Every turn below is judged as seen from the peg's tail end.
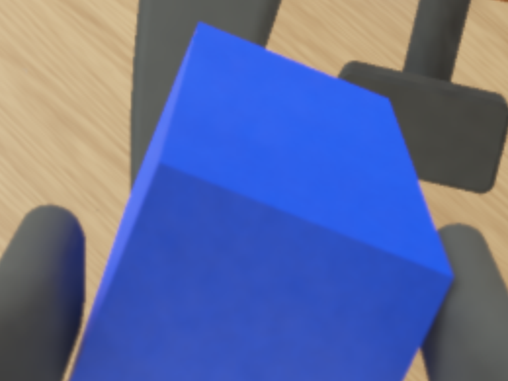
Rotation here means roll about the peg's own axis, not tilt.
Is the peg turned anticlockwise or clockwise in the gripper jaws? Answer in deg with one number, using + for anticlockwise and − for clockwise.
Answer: -20
